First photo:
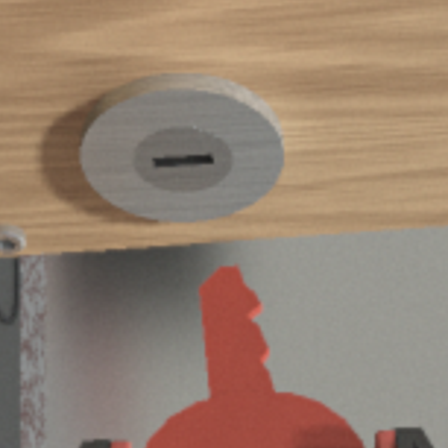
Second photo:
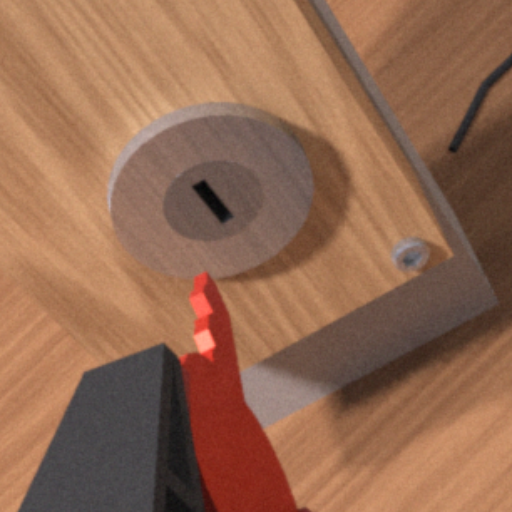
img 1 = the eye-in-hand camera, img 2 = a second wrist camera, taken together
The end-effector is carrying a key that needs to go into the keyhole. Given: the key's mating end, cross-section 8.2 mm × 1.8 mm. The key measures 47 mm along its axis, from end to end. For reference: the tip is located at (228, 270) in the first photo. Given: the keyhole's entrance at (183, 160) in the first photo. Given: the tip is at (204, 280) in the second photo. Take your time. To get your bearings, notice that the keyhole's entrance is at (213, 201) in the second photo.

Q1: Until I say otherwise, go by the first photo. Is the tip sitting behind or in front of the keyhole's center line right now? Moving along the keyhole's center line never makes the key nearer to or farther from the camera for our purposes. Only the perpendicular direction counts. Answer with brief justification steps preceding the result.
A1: The first photo: tip at (228, 270), keyhole at (183, 160)
The second photo: tip at (204, 280), keyhole at (213, 201)
Let g be the gap along the axis, d the offset away from the first photo's camera, and s the offset to the right in the first photo
s ≈ 5.8 mm
In the first photo it looks 14.3 mm out along the axis: 0.76 g + 0.65 d - 0.01 s = 14.3
In the second photo it looks -3.6 mm across the axis (right is positive): 0.97 d - 0.25 s = -3.6
Solving: g = 20.8 mm, d = -2.2 mm
=> In front
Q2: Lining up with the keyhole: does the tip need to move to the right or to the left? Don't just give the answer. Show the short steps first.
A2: Tip at (228, 270), keyhole at (183, 160)
Gap along the axis ≈ 20.8 mm
Pushed straight in, it lands at (223, 149)
Its miss has a component of 41.0 px to the right
Scale that way ≈ 7.08 px/mm
Offset = 41.0 / 7.08 = 5.8 mm
=> Left
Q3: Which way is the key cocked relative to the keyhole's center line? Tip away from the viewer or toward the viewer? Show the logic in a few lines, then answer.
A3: If it were straight, the key would be seen about 55° from end-on
It's seen about 53° from end-on
Its back end leans 55 - 53 = 2° toward the viewer, so its tip points away from the viewer
=> Away
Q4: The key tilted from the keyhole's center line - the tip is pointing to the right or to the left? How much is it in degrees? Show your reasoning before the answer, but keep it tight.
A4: Tip at (228, 270)
20 mm back along its center line: (243, 401)
If it were straight, that would be at (234, 404)
The difference has a component of 9.5 px to the right
At about 8.21 px/mm, that's 9.5 / 8.21 = 1.2 mm
Its back end leans asin(1.2 / 20) = 3° that way, so its tip points to the left
=> Left, 3 degrees
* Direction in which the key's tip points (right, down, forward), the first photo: [-0.12, -0.82, 0.56]
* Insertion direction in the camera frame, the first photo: [-0.06, -0.85, 0.53]
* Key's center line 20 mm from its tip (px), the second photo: (223, 393)
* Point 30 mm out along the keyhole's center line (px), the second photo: (254, 351)
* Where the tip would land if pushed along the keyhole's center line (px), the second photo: (179, 181)
